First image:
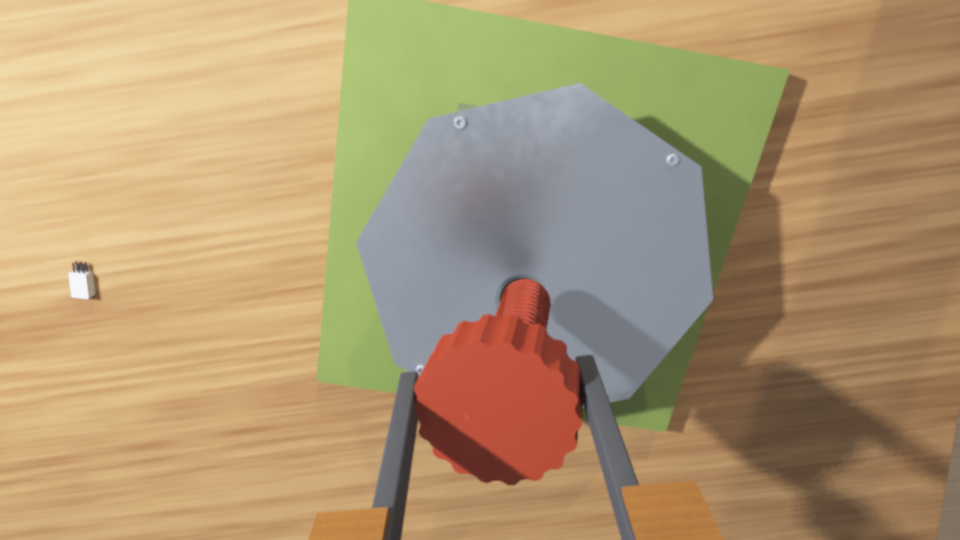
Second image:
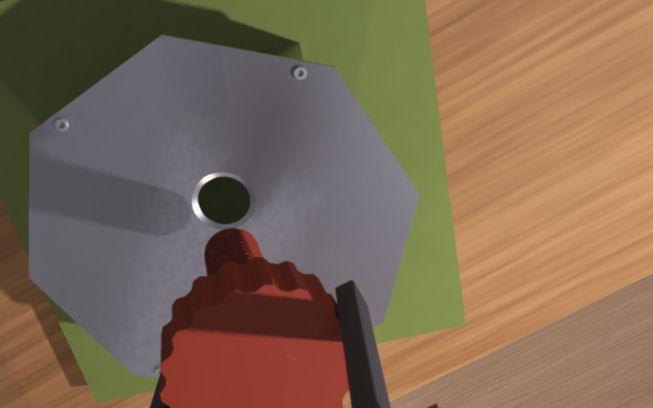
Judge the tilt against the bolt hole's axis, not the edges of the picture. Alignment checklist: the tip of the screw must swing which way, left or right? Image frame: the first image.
left
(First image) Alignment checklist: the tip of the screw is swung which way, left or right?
right
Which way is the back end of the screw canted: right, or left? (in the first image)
It's canted left.
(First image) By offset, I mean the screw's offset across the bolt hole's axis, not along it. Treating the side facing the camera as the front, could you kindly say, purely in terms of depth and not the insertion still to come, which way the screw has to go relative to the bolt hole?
Toward the back
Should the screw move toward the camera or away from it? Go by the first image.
away
